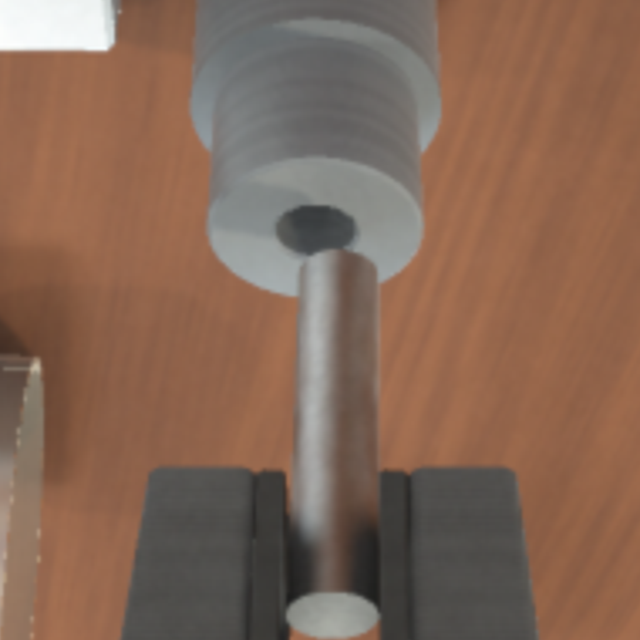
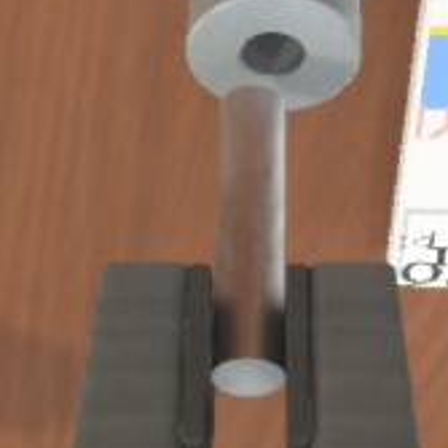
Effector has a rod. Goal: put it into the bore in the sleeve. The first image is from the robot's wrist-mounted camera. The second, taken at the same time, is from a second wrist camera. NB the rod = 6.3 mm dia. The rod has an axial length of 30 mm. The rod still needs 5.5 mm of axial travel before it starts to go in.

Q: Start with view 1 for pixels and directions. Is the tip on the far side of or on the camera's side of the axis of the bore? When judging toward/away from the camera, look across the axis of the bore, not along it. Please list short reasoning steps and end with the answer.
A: View 1: tip at (338, 275), bore at (315, 233)
View 2: tip at (253, 106), bore at (273, 56)
Let g be the gap along the axis, d the offset away from view 1's camera, and s the offset to the right in view 1
s ≈ 1.9 mm
In view 1 it looks 3.3 mm out along the axis: 0.76 g + 0.64 d = 3.3
In view 2 it looks 4.9 mm out along the axis: 0.74 g - 0.68 d = 4.9
Solving: g = 5.4 mm, d = -1.3 mm
Answer: camera's side

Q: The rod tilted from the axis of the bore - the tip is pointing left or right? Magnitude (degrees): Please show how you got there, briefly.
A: Tip at (338, 275)
30 mm back along its center line: (332, 610)
If it were straight, that would be at (340, 613)
The difference has a component of 7.6 px left
At about 14.49 px/mm, that's 7.6 / 14.49 = 0.5 mm
Its back end leans asin(0.5 / 30) = 1° that way, so its tip points right
Answer: right, 1°

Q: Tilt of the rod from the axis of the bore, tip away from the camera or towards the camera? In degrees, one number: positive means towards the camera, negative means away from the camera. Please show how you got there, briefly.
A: Tip at (338, 275)
30 mm back along its center line: (332, 610)
If it were straight, that would be at (340, 613)
The difference has a component of 3.0 px towards the camera
At about 7.2 px/mm, that's 3.0 / 7.2 = 0.4 mm
Its back end leans asin(0.4 / 30) = 1° that way, so its tip points away from the camera
Answer: -1
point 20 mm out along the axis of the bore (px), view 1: (314, 437)
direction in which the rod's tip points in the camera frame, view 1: [0.00, -0.74, 0.67]
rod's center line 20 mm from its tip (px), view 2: (250, 275)
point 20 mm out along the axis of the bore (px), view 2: (268, 216)
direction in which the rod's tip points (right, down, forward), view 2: [0.00, -0.74, 0.67]
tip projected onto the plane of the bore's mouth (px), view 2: (255, 65)
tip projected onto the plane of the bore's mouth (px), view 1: (338, 223)

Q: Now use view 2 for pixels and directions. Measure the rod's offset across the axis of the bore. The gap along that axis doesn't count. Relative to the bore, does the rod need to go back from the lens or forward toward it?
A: Forward toward the lens, 1.4 mm.
